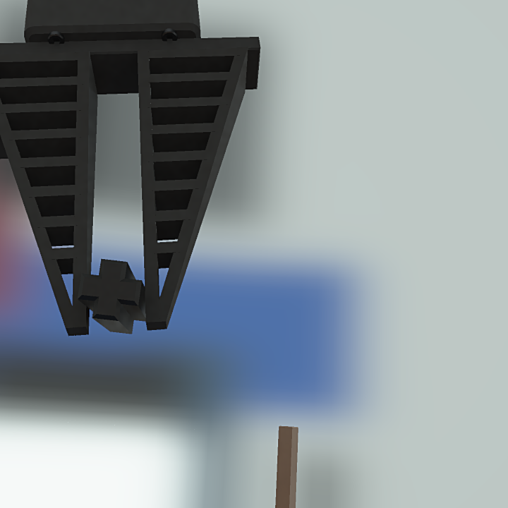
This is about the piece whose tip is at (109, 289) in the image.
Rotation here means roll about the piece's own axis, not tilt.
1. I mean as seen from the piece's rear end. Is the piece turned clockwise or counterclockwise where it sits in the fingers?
counterclockwise
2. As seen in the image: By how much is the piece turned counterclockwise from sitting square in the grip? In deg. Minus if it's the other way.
-10
